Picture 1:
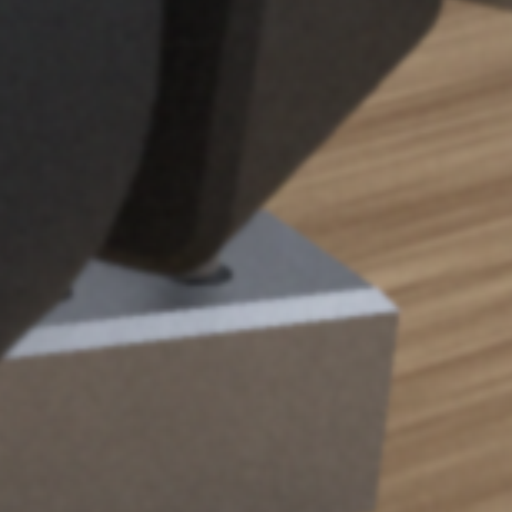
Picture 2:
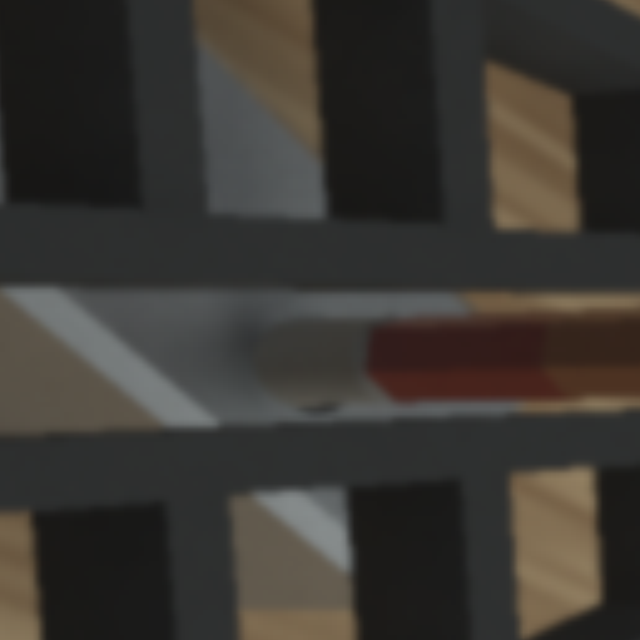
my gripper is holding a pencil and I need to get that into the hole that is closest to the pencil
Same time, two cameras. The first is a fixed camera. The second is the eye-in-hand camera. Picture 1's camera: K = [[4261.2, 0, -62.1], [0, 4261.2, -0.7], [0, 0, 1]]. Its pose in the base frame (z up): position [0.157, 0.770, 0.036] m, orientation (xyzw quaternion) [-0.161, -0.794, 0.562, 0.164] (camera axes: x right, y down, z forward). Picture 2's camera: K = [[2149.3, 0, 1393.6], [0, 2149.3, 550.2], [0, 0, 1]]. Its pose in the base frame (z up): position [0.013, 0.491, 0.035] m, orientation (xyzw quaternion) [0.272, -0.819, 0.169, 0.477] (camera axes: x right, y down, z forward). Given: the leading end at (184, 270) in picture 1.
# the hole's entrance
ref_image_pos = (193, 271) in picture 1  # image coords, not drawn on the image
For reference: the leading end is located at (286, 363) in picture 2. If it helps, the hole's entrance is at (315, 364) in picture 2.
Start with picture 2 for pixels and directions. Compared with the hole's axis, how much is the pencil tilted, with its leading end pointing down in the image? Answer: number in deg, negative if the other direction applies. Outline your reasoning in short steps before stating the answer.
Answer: Leading end at (286, 363)
30 mm back along its center line: (537, 355)
If it were straight, that would be at (533, 339)
The difference has a component of 16.5 px down in the image
At about 13.38 px/mm, that's 16.5 / 13.38 = 1.2 mm
Its rear end leans asin(1.2 / 30) = 2° that way, so its leading end points up in the image
Answer: -2

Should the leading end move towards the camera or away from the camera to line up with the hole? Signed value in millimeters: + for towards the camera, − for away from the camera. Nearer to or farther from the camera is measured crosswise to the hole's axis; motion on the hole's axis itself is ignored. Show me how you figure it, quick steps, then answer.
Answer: Picture 2: leading end at (286, 363), hole at (315, 364)
Picture 1: leading end at (184, 270), hole at (193, 271)
Let g be the gap along the axis, d the offset away from picture 2's camera, and s the offset downward in picture 2
s ≈ -0.3 mm
In picture 2 it looks -2.1 mm out along the axis: 0.57 g + 0.82 d = -2.1
In picture 1 it looks 0.0 mm out along the axis: 0.93 g + 0.36 d - 0.07 s = 0.0
Solving: g = 1.3 mm, d = -3.5 mm
Answer: -3.5
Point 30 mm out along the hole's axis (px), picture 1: (221, 6)
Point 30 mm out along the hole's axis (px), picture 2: (559, 341)
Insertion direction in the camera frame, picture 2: [-0.87, 0.02, 0.49]
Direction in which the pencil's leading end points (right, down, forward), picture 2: [-0.88, -0.02, 0.48]
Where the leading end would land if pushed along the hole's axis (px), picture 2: (277, 364)
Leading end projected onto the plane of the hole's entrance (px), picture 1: (183, 281)
